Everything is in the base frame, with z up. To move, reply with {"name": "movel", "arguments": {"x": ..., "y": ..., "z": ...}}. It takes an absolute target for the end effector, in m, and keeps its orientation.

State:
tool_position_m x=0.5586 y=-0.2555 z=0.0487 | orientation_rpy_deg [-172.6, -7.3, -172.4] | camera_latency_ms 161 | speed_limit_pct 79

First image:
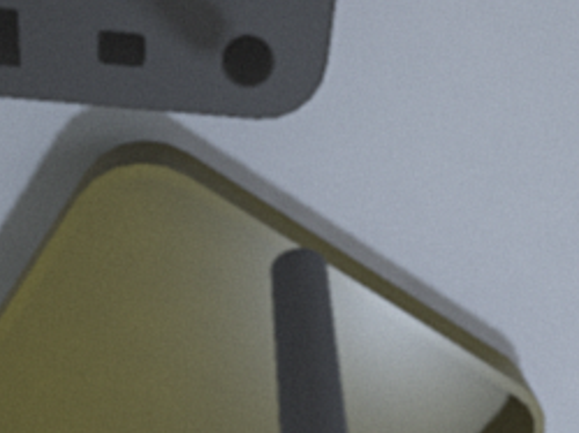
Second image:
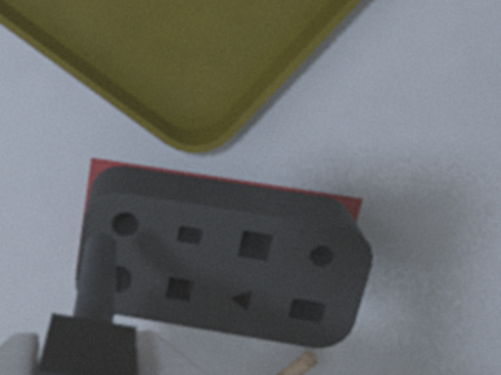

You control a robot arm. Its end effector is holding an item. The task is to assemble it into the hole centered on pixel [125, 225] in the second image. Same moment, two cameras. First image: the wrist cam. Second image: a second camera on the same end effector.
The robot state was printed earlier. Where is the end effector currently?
x=0.5586 y=-0.2555 z=0.0487
